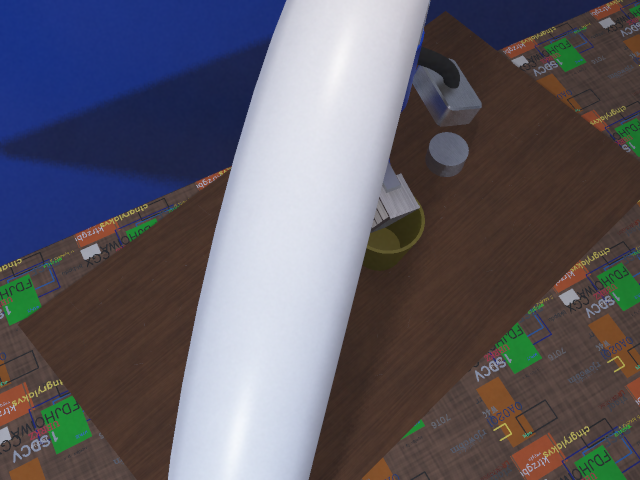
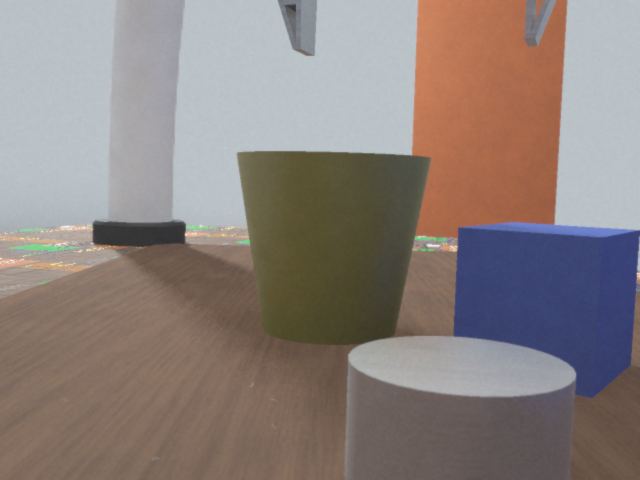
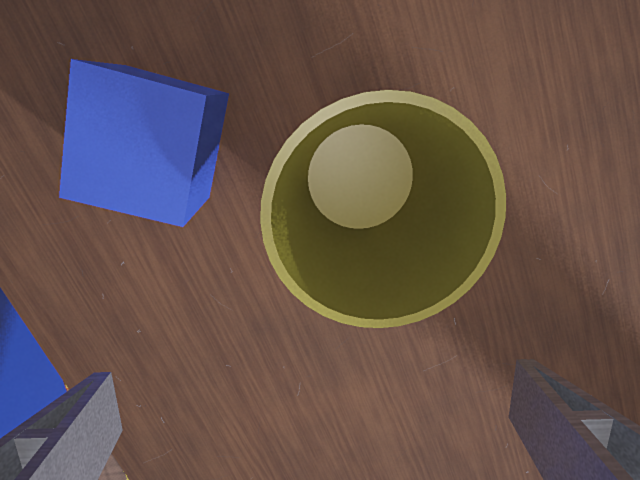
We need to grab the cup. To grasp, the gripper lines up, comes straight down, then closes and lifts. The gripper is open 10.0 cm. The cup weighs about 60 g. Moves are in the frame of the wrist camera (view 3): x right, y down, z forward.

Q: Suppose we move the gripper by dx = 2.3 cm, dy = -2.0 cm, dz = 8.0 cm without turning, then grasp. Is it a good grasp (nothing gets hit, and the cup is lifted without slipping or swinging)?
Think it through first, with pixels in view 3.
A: Open fingertips: (254, 288) and (486, 282)
Their height above the table: 4.4 cm
Way in: clear.
The fingers overlap it by 3.1 cm from their tips.
They meet a corner or a slope.
That's too steep for friction to hold.
Answer: No.

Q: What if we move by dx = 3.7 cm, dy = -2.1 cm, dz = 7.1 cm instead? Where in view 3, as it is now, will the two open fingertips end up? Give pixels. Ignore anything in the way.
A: (286, 289) and (529, 282)

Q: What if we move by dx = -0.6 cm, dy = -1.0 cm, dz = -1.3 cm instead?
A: (65, 376) and (511, 362)
